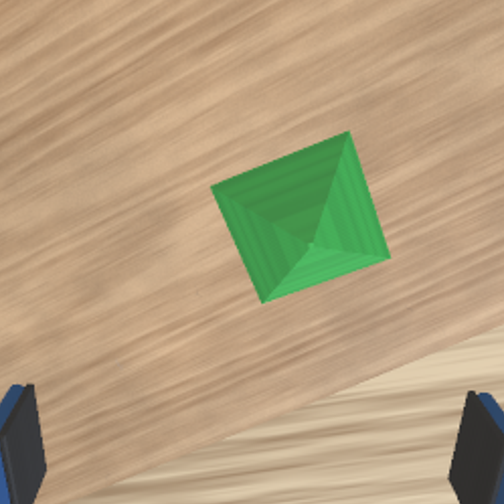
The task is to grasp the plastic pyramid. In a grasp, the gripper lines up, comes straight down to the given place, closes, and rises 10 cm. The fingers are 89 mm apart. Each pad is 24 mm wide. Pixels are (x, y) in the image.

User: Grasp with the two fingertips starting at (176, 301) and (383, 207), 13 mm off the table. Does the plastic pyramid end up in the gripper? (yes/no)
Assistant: no
